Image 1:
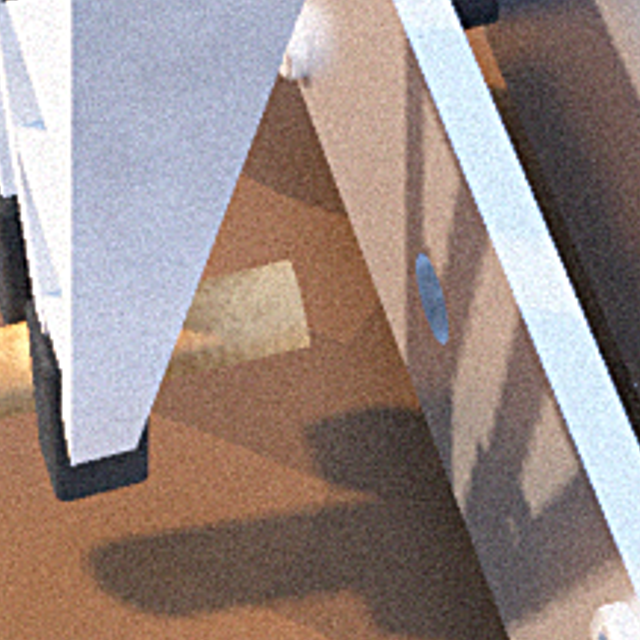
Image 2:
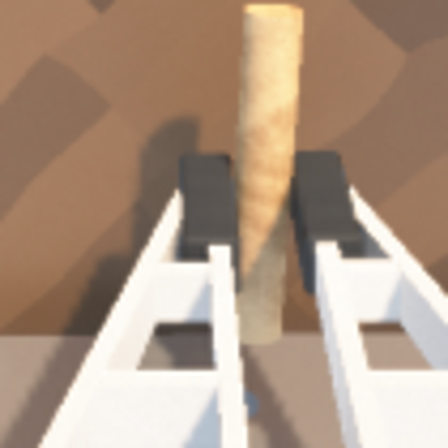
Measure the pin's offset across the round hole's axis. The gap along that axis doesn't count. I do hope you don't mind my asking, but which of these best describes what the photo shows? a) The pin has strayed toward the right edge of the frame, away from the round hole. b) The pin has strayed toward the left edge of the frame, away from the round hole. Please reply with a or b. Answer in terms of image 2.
a

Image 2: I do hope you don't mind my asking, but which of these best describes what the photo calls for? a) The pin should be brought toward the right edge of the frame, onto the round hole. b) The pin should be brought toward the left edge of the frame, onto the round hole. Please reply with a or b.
b

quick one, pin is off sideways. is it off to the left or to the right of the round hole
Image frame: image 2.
to the right

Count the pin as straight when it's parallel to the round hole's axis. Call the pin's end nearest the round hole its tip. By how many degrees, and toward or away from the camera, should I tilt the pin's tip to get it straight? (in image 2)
6 degrees, away from the camera.

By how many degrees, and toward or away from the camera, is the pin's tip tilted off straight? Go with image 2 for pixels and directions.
6 degrees, toward the camera.

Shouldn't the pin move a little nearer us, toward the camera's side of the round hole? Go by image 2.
Yes

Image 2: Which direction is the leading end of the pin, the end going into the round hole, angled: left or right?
left
